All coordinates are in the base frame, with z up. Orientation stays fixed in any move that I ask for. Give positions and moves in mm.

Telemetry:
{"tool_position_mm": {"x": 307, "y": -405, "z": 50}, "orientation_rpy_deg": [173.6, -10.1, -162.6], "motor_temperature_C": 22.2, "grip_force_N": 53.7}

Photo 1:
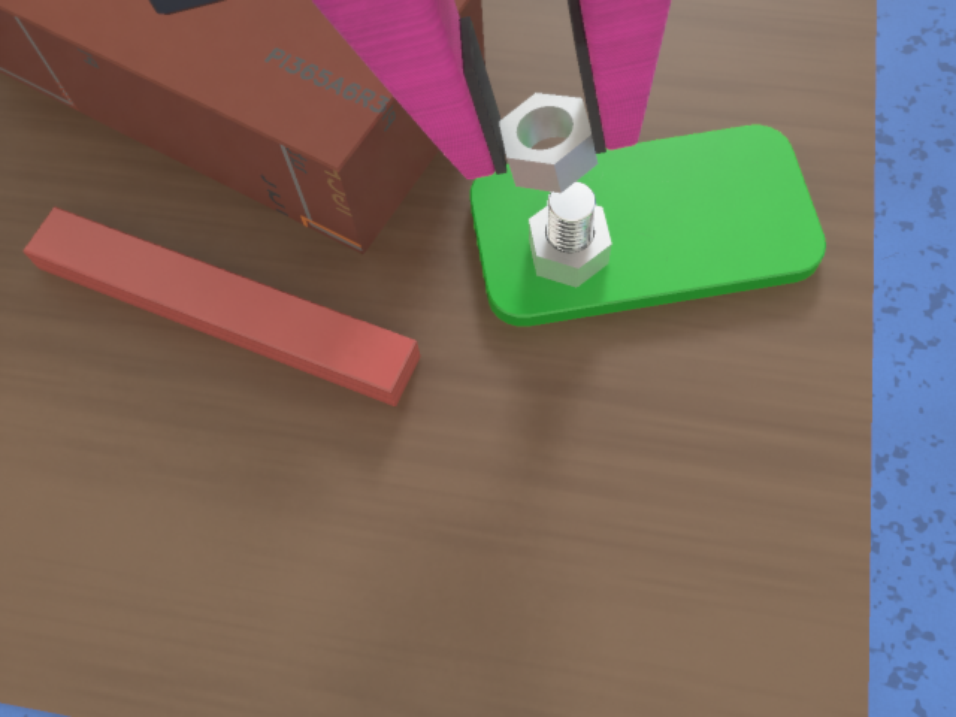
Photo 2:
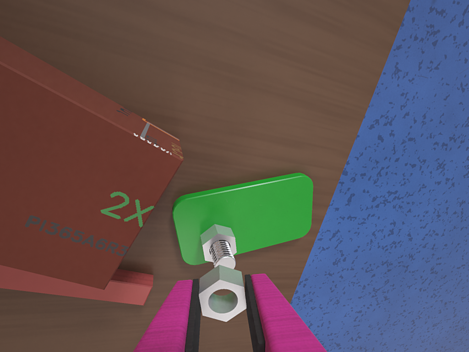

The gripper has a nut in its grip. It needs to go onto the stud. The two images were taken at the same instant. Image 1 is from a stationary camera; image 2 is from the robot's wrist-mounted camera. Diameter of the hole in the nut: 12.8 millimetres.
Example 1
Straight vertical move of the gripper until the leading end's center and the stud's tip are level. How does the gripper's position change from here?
{"x": 0, "y": 0, "z": -14}
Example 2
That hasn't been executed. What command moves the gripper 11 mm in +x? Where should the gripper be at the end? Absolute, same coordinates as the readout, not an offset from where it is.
{"x": 318, "y": -405, "z": 50}
